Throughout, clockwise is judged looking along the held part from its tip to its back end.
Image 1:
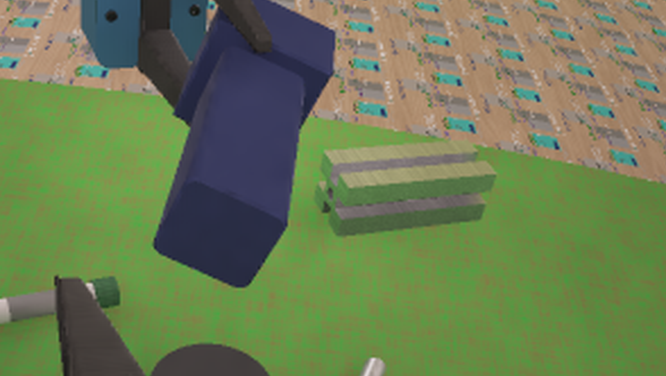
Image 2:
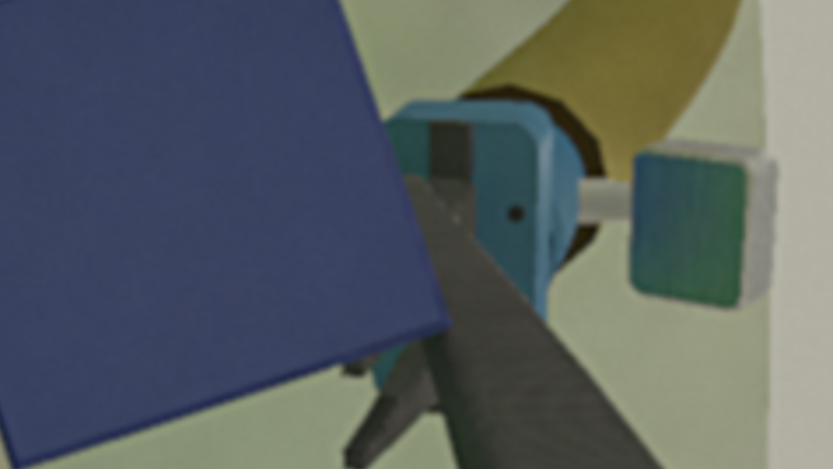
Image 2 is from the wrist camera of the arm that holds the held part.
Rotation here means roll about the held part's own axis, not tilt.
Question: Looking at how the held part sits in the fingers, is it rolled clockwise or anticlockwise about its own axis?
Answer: Clockwise
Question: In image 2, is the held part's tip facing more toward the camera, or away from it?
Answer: Away
